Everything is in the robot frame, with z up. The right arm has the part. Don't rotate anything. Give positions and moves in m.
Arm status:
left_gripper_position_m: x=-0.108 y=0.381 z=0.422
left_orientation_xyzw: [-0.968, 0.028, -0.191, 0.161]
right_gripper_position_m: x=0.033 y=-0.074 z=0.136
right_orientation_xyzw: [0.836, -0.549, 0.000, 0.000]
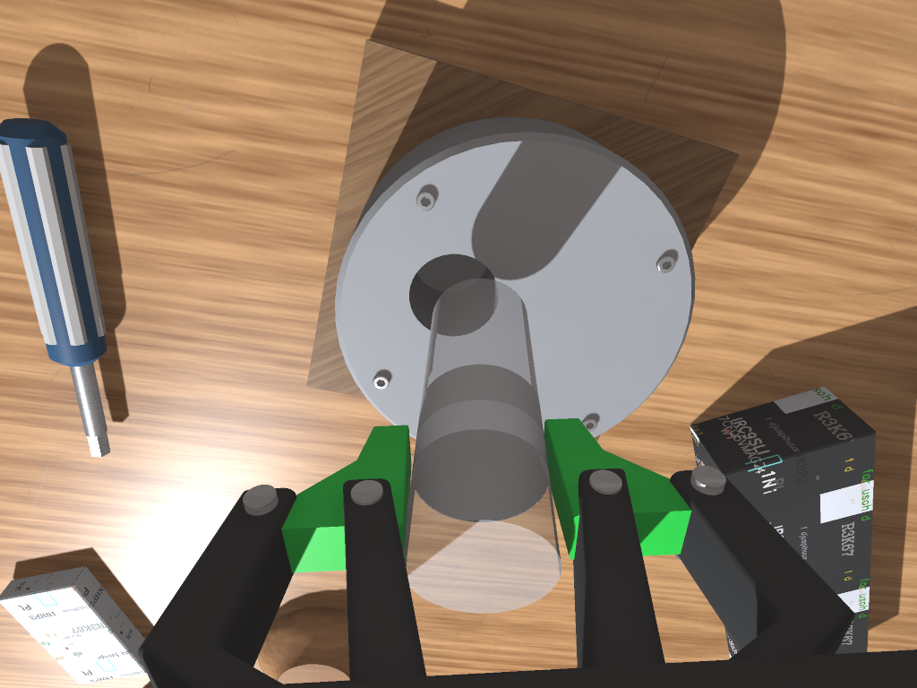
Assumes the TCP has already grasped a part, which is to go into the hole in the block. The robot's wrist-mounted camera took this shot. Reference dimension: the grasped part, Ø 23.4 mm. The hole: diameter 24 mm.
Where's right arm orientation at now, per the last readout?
[0.836, -0.549, 0.000, 0.000]
